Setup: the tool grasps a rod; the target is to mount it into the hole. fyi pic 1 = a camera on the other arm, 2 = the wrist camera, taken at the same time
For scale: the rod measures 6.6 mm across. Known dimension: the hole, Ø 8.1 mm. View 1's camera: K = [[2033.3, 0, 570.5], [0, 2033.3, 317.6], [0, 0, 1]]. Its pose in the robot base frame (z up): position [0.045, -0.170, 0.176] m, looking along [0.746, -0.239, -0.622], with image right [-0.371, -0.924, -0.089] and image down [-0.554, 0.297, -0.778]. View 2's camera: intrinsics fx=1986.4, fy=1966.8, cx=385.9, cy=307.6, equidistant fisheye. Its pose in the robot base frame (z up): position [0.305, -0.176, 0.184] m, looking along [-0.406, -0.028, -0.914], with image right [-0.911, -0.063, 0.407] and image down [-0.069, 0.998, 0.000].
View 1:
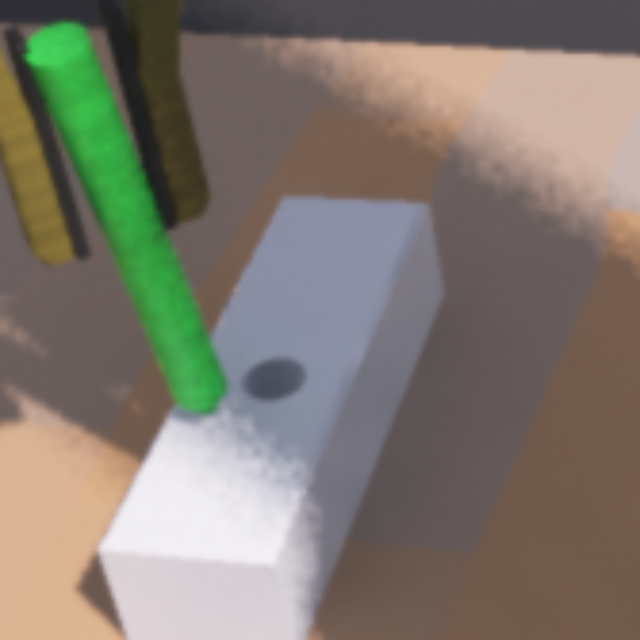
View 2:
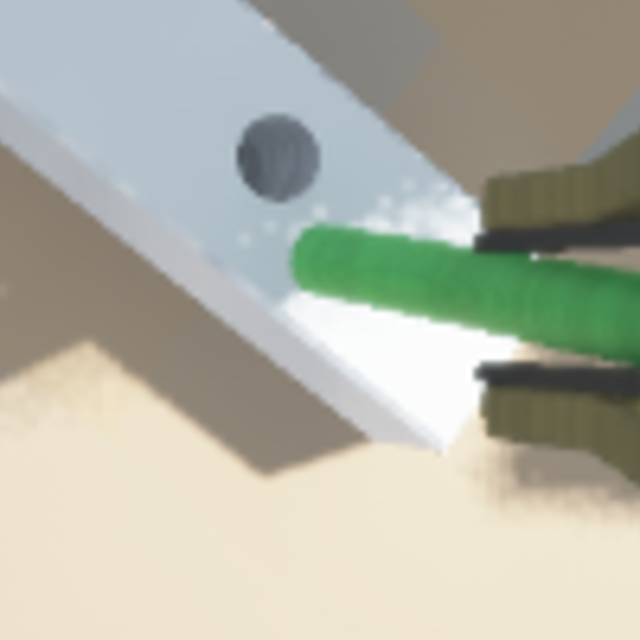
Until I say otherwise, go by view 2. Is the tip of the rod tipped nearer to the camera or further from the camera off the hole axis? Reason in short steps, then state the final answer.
If it were straight, the rod would be seen about 22° from end-on
It's seen about 28° from end-on
Its tail end leans 28 - 22 = 6° further from the camera, so its tip points nearer to the camera
Answer: nearer
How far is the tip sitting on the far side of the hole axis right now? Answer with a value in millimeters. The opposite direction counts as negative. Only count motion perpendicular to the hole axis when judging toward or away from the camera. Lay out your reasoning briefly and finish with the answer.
View 2: tip at (302, 256), hole at (278, 157)
View 1: tip at (209, 410), hole at (274, 379)
Let g be the gap along the axis, d the offset away from view 2's camera, and s the offset downward in view 2
s ≈ 9.2 mm
In view 2 it looks 0.3 mm out along the axis: 0.36 g + 0.93 d - 0.07 s = 0.3
In view 1 it looks -1.9 mm out along the axis: 0.78 g - 0.59 d - 0.2 s = -1.9
Solving: g = 0.5 mm, d = 0.8 mm
Answer: +0.8
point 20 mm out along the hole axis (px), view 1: (243, 250)
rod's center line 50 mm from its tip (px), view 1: (80, 101)
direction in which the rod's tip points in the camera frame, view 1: [0.14, 0.68, 0.72]
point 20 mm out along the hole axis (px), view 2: (366, 140)
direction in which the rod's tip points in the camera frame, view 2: [-0.50, -0.11, 0.86]
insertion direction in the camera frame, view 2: [-0.41, 0.00, 0.91]
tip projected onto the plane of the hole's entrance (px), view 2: (300, 256)
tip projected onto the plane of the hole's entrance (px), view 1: (210, 414)
